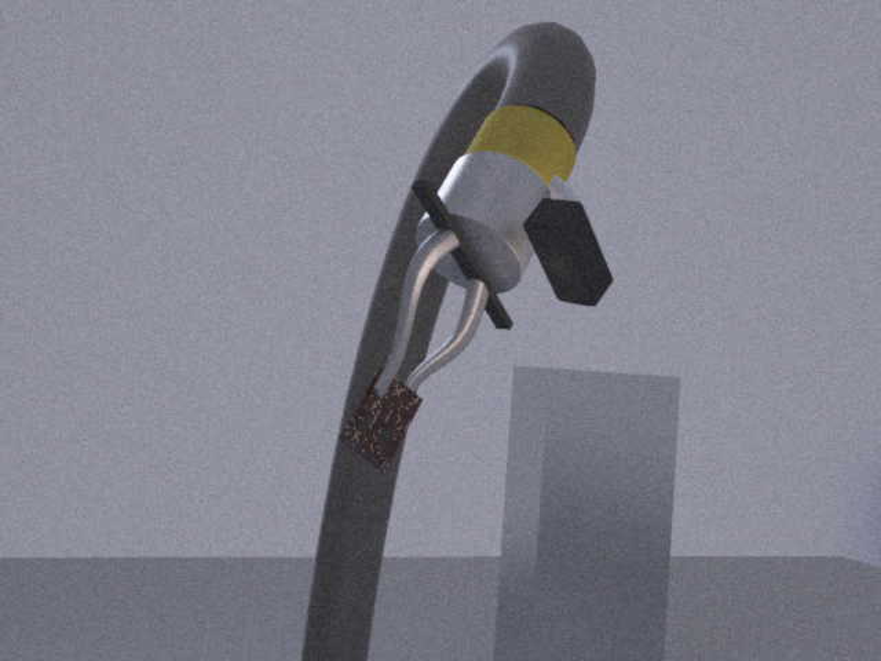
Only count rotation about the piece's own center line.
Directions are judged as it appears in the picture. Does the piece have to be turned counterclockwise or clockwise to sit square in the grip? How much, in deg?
clockwise, 24.0 deg
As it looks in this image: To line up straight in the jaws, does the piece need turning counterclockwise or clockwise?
clockwise
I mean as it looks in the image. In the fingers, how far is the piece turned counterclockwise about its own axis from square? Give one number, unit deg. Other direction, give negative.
+24.0
